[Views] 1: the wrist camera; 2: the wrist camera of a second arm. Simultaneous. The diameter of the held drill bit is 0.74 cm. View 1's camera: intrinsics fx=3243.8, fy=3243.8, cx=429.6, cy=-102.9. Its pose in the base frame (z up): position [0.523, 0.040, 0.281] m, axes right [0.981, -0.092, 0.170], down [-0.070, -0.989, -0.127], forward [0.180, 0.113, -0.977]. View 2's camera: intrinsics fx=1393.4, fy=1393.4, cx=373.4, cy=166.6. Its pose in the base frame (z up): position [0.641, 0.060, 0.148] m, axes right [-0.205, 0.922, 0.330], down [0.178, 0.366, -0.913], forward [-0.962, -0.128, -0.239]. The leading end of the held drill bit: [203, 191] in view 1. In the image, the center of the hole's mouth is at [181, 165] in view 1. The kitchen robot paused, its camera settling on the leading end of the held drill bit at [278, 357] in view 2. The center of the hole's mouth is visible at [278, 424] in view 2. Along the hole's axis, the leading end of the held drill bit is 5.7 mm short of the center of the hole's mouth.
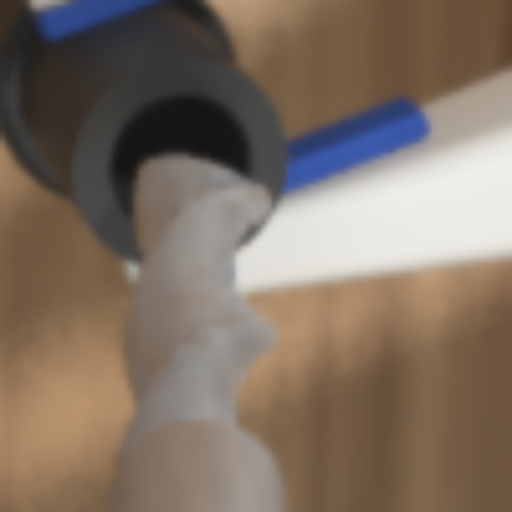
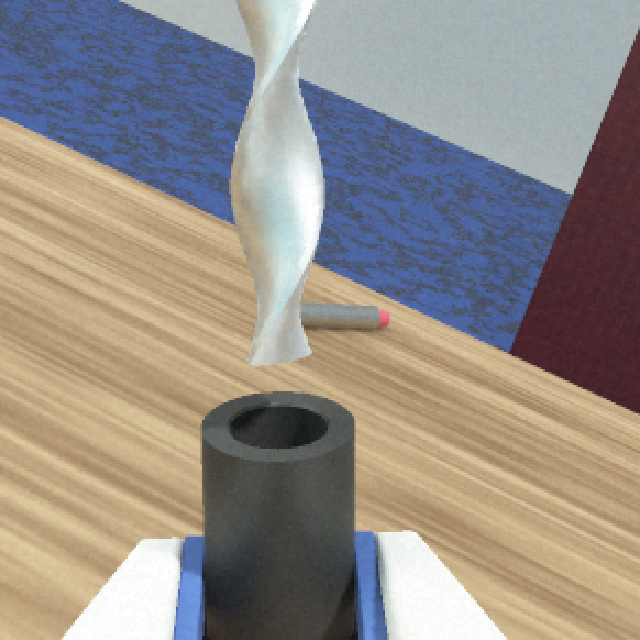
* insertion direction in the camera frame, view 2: [-0.01, 0.96, 0.28]
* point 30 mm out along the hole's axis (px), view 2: [274, 52]
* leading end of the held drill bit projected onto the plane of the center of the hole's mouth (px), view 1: [181, 163]
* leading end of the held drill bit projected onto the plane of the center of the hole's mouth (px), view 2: [279, 424]
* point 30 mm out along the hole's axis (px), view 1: [314, 329]
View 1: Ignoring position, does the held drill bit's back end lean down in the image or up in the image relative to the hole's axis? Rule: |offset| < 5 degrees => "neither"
neither
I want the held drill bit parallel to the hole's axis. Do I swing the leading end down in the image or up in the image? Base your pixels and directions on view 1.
down
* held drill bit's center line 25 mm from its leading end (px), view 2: [276, 36]
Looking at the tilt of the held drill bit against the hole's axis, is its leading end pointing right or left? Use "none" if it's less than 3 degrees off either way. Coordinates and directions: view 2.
none
